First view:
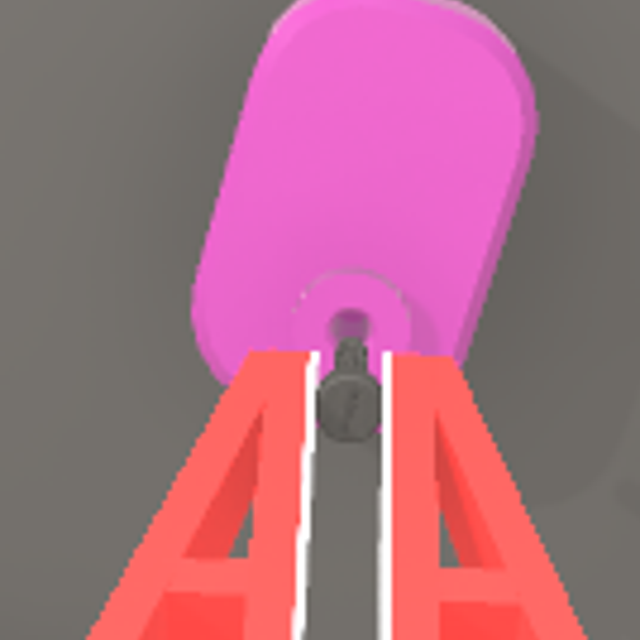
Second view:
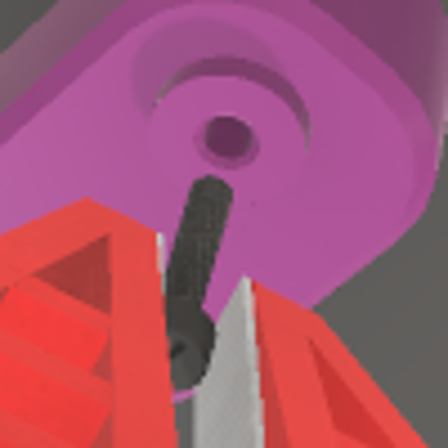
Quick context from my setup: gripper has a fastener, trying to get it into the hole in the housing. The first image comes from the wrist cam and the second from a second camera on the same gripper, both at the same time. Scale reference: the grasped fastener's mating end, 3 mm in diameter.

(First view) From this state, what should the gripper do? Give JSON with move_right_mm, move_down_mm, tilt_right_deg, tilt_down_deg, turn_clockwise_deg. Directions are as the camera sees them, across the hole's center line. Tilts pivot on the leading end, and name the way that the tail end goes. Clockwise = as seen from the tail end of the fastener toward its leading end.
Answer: {"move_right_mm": 0.0, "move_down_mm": -0.2, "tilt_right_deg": 0, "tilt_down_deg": 0, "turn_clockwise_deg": 0}
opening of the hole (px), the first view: (351, 331)
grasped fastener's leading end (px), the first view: (351, 351)
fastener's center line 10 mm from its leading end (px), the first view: (349, 383)
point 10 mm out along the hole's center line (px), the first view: (350, 360)
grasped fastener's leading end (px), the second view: (212, 192)
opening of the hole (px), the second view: (226, 141)
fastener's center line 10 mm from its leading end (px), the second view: (185, 283)
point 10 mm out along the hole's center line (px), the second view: (201, 227)
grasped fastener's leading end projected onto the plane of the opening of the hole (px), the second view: (227, 139)
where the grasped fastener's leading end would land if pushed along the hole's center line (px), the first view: (351, 333)
